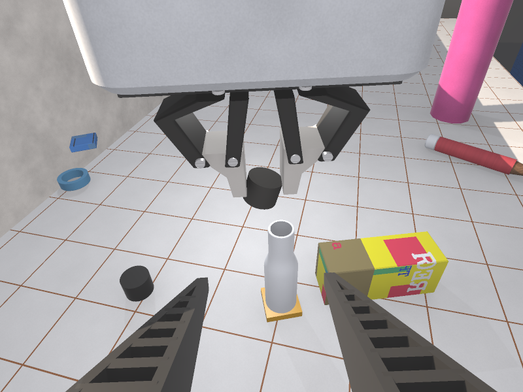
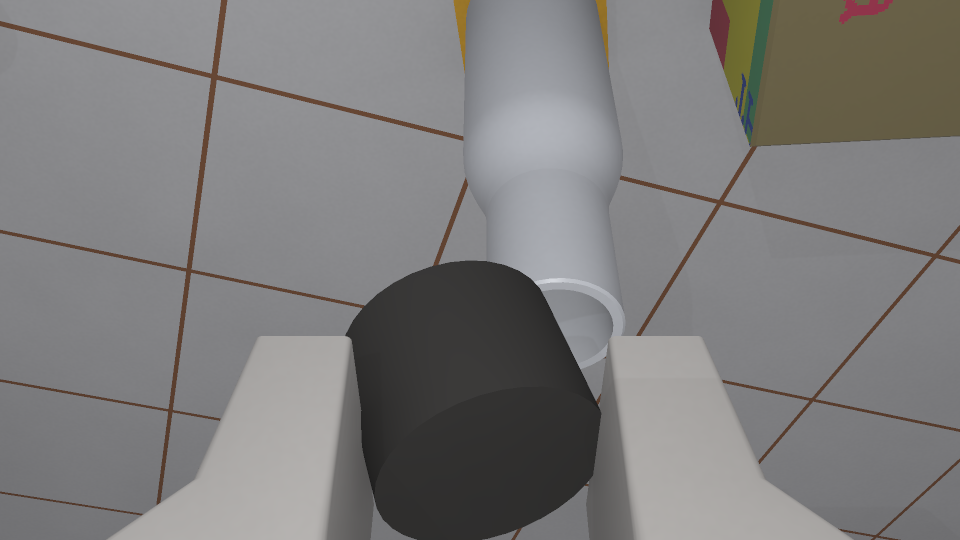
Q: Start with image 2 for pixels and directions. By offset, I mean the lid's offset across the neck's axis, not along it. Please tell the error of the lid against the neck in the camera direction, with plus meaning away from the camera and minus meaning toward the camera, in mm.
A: -12.3 mm
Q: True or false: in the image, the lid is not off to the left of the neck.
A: False
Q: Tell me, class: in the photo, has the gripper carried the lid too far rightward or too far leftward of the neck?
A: It has carried it too far leftward.
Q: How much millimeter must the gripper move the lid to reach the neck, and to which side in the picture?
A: 10.6 mm to the right
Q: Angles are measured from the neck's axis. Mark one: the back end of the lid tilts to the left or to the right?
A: right
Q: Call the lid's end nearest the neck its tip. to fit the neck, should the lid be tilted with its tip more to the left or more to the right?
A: right
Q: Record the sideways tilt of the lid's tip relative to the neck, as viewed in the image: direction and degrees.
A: Left, 16°
